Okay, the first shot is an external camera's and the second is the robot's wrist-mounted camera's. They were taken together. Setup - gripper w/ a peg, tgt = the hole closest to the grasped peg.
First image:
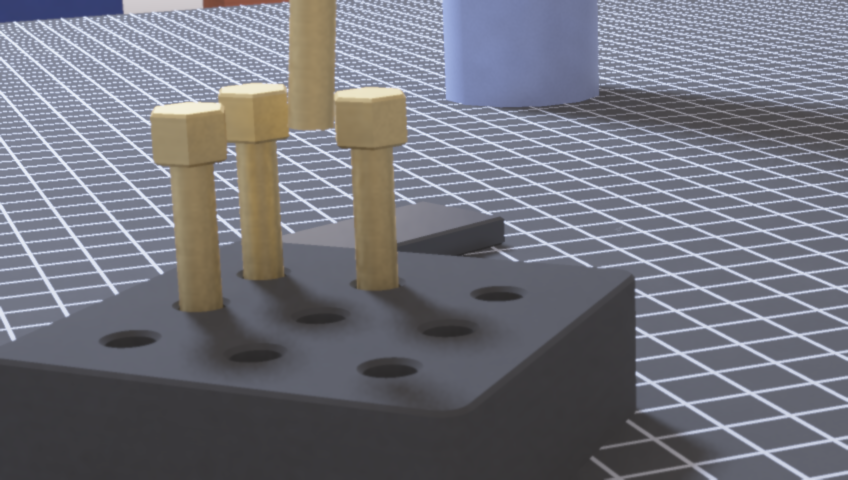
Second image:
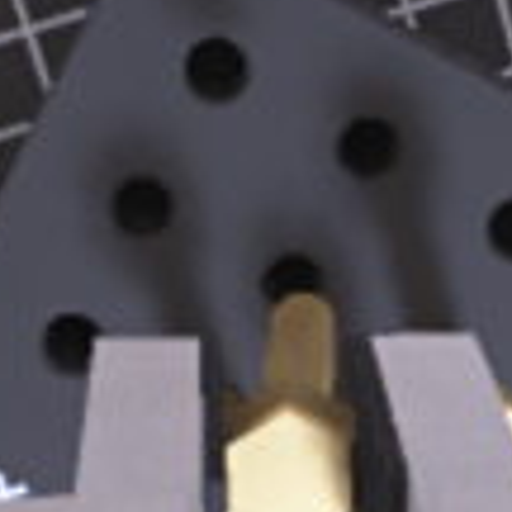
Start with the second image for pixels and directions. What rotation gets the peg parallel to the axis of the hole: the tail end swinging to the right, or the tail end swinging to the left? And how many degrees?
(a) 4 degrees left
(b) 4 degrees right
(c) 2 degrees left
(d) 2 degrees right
b
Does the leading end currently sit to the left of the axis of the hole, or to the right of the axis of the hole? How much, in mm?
0 mm
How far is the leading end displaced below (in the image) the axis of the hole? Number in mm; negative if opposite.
-3
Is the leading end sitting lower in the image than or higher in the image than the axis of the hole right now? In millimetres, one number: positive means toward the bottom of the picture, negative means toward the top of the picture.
-3
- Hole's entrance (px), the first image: [320, 315]
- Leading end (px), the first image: [310, 127]
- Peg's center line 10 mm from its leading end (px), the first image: [312, 50]
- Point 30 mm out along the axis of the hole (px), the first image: [308, 95]
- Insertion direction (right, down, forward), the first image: [0.04, 0.97, 0.24]
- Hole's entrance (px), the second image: [293, 285]
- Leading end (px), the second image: [303, 323]
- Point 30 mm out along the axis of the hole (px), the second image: [305, 364]
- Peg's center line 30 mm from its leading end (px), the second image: [293, 433]
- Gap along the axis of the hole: 26 mm
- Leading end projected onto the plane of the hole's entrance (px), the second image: [293, 259]
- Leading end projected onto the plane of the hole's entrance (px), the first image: [321, 321]
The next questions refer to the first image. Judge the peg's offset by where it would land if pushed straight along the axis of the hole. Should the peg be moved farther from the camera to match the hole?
Yes
